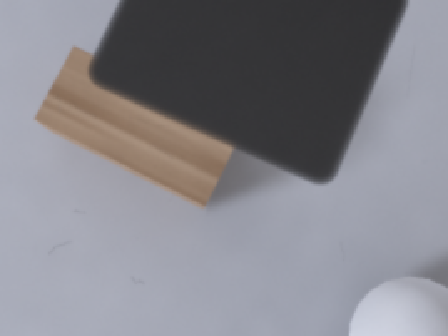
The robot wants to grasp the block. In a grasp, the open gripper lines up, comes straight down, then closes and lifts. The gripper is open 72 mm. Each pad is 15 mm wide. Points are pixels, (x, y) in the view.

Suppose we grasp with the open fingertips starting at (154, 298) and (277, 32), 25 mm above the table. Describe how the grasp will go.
It's held firmly, and lifts cleanly.
